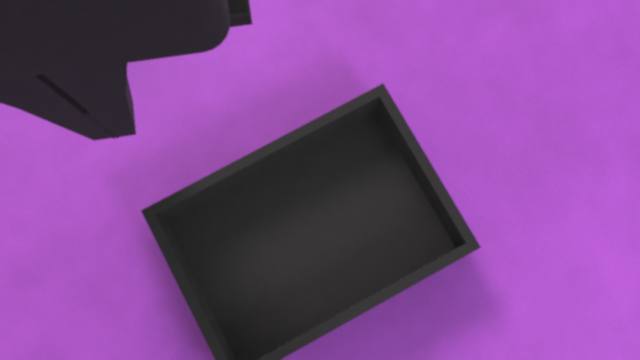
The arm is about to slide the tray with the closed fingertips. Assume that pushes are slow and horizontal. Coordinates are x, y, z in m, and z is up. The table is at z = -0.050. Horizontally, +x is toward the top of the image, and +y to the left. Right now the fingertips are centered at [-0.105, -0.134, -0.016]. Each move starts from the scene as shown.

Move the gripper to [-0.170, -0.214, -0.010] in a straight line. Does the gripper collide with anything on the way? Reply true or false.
false

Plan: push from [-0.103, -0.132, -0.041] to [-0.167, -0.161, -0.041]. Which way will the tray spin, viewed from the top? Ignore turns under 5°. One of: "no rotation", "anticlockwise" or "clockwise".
anticlockwise

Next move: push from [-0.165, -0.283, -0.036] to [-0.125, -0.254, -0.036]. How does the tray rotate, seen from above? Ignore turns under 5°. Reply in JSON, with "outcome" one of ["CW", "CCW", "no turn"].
{"outcome": "CCW"}
